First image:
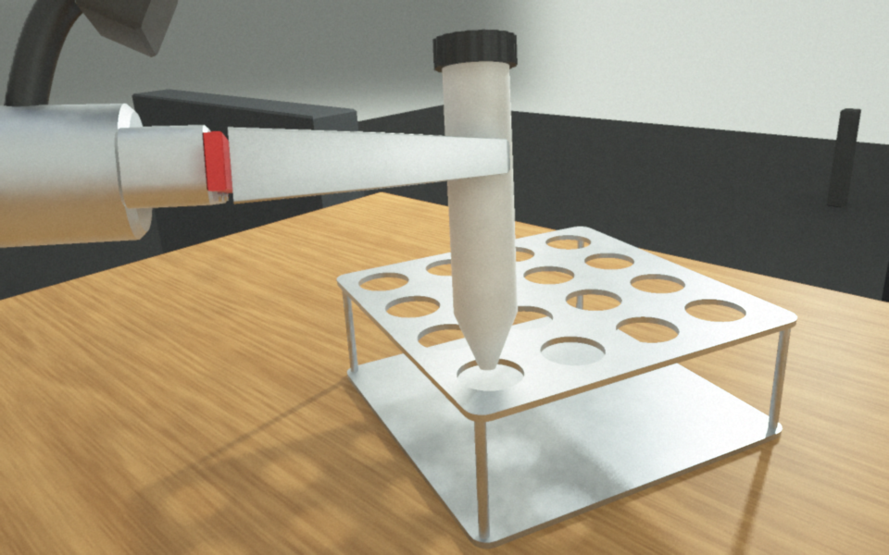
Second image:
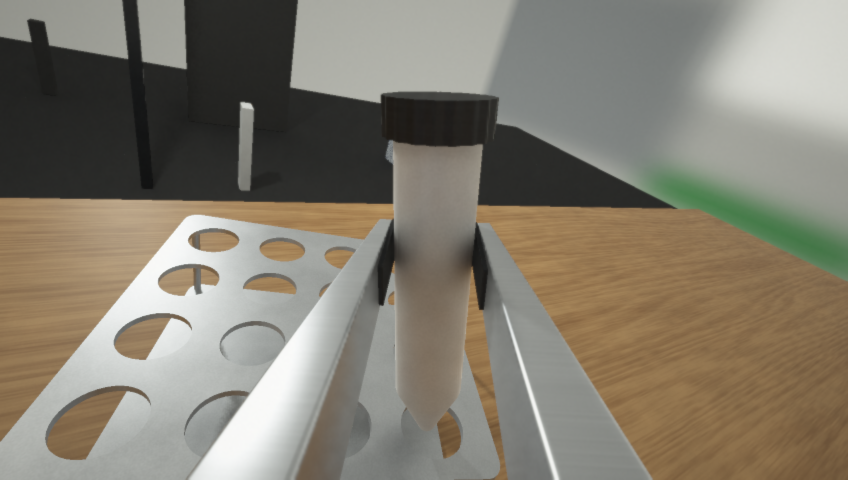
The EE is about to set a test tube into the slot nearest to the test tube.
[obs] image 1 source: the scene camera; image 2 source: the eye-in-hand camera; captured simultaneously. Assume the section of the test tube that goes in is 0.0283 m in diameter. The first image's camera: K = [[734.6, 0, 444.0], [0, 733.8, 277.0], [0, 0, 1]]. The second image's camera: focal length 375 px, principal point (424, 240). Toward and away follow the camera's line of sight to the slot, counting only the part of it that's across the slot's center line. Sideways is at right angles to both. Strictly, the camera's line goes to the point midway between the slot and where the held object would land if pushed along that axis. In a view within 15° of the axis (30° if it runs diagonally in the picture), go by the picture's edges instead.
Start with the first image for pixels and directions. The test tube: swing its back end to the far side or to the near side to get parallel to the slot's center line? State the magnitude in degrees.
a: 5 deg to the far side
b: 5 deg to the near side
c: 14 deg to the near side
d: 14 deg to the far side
c
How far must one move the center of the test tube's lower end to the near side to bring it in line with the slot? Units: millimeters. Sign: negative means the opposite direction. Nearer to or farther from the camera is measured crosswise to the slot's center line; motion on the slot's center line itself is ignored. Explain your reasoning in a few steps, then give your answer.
The first image: tip at (487, 368), slot at (490, 373)
The second image: tip at (426, 424), slot at (432, 426)
Let g be the gap along the axis, d the offset away from the first image's camera, and s the offset to the right in the first image
s ≈ -1.1 mm
In the first image it looks 2.3 mm out along the axis: 0.88 g + 0.48 d = 2.3
In the second image it looks -2.8 mm across the axis (right is positive): -1.0 d - 0.06 s = -2.8
Solving: g = 1.1 mm, d = 2.9 mm
So: 2.9
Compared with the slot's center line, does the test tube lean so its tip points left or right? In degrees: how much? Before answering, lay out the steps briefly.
Tip at (487, 368)
50 mm back along its center line: (483, 256)
If it were straight, that would be at (484, 262)
The difference has a component of 1.1 px left
At about 2.35 px/mm, that's 1.1 / 2.35 = 0.5 mm
Its back end leans asin(0.5 / 50) = 1° that way, so its tip points right
So: 1 deg right
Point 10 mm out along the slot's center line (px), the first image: (489, 353)
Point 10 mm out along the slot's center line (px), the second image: (438, 413)
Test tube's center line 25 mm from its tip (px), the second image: (428, 384)
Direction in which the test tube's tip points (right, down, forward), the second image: [-0.02, 0.91, 0.42]
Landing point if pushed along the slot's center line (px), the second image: (425, 425)
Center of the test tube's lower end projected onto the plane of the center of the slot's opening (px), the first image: (487, 370)
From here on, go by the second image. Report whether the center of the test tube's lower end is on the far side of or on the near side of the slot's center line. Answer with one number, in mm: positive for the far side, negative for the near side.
-1.2
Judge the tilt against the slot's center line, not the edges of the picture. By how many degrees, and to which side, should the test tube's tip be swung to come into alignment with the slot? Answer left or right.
14 degrees, left
